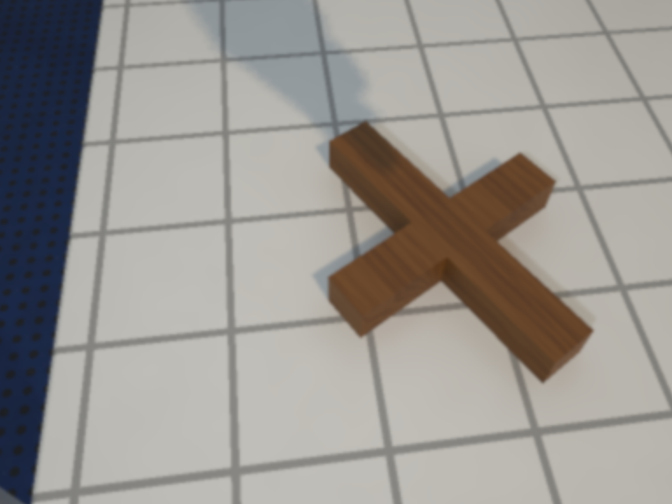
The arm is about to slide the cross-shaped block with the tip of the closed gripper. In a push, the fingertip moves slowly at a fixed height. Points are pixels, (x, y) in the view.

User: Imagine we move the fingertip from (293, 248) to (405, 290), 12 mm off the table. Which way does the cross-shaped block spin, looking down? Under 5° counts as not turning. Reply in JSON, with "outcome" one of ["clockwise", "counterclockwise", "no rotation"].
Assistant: {"outcome": "counterclockwise"}
